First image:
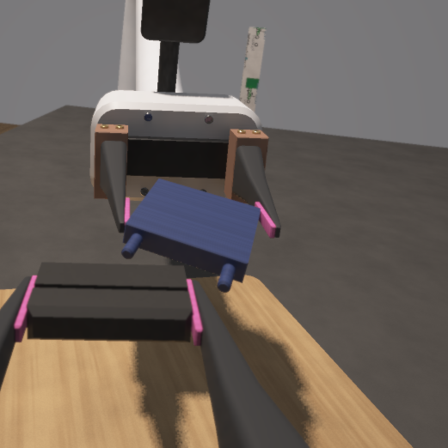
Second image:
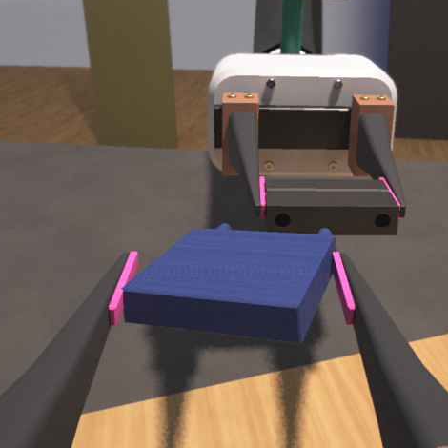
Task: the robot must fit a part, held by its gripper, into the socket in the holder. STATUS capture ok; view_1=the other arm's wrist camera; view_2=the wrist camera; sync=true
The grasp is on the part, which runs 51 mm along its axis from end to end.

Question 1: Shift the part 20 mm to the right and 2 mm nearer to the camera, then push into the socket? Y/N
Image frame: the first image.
No. That move goes the wrong way. Swing the part's tail end 21 degrees to the left and 4 degrees further from the camera, pivoting on its leading end. Twist it 7 degrees clockwise, as seen from its tail end. Move the part 20 mm to the left and 2 mm nearer to the camera. Then slide it straight in.
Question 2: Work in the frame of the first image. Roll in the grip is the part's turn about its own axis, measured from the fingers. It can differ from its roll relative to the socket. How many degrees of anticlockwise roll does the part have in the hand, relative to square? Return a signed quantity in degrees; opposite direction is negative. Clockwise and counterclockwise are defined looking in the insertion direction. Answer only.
6
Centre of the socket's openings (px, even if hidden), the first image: [112, 279]
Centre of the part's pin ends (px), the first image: [173, 270]
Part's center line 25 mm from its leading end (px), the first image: [192, 232]
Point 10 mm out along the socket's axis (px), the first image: [113, 262]
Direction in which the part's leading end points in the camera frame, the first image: [-0.33, 0.33, -0.89]
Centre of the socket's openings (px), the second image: [332, 220]
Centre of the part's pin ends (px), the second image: [274, 231]
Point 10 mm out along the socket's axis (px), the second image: [337, 236]
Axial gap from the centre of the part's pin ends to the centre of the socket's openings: 6 mm
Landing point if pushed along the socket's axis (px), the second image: [273, 221]
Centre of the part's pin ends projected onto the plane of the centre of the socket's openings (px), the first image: [175, 281]
